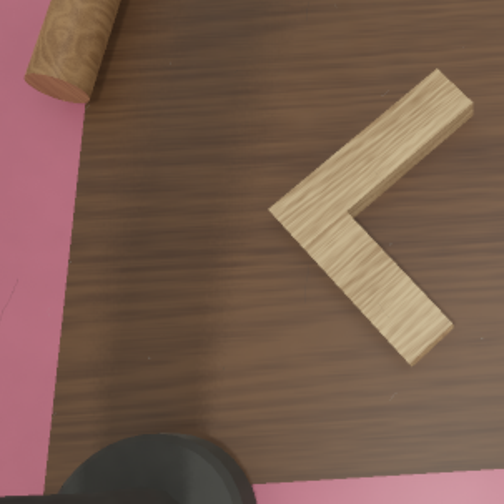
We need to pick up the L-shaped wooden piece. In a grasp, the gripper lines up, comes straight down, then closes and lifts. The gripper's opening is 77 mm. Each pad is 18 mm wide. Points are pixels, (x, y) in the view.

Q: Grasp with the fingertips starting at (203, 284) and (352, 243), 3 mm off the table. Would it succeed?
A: No.
